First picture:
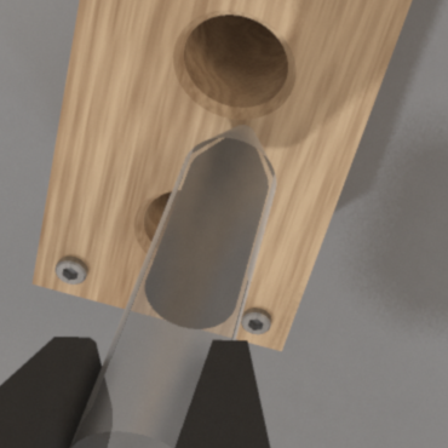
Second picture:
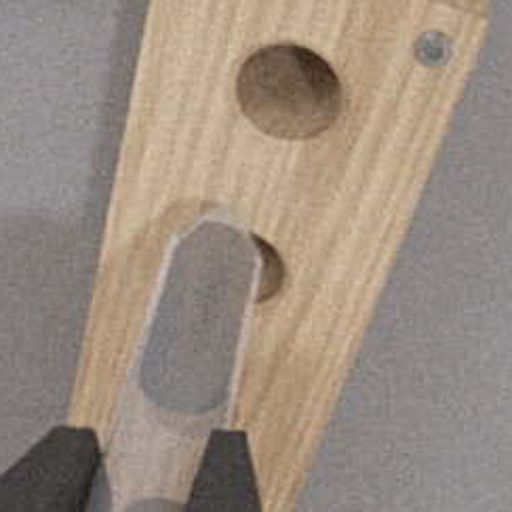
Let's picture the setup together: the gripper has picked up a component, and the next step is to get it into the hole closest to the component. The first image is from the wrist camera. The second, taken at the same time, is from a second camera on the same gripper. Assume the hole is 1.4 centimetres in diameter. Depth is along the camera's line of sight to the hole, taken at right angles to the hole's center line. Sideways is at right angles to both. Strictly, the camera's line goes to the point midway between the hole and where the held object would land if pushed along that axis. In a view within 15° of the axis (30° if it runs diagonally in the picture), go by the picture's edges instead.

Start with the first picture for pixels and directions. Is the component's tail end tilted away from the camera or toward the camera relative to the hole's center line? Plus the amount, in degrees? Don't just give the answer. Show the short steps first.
If it were straight, the component would be seen about 34° from end-on
It's seen about 33° from end-on
Its tail end leans 34 - 33 = 1° toward the camera, so its tip points away from the camera
=> toward, 1°
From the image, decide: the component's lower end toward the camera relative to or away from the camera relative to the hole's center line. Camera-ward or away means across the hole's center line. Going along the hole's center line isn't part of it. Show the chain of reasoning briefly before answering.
The first picture: tip at (244,134), hole at (234,66)
The second picture: tip at (226,213), hole at (235,273)
Let g be the gap along the axis, d the offset away from the first picture's camera, and s the offset to the right in the first picture
s ≈ 3.9 mm
In the first picture it looks 8.3 mm out along the axis: 0.51 g + 0.86 d - 0.02 s = 8.3
In the second picture it looks -7.8 mm out along the axis: 0.6 g - 0.8 d - 0.04 s = -7.8
Solving: g = 0.1 mm, d = 9.7 mm
=> away
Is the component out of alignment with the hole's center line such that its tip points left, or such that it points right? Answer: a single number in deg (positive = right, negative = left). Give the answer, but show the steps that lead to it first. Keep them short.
Tip at (244,134)
50 mm back along its center line: (161,382)
If it were straight, that would be at (168,388)
The difference has a component of 8.7 px left
At about 9.77 px/mm, that's 8.7 / 9.77 = 0.9 mm
Its tail end leans asin(0.9 / 50) = 1° that way, so its tip points right
=> 1
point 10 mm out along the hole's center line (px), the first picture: (221,105)
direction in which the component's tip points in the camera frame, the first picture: [0.03, -0.62, 0.78]
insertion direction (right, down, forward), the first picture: [0.02, -0.63, 0.77]
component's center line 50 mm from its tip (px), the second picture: (160,473)
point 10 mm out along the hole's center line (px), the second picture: (225,315)
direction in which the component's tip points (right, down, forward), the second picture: [-0.01, -0.66, 0.75]
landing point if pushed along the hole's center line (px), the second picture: (226,212)
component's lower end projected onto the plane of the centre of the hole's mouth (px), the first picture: (244,133)
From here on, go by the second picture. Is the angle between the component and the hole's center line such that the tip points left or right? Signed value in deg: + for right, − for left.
-1
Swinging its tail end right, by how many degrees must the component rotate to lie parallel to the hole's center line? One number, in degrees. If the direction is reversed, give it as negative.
-1
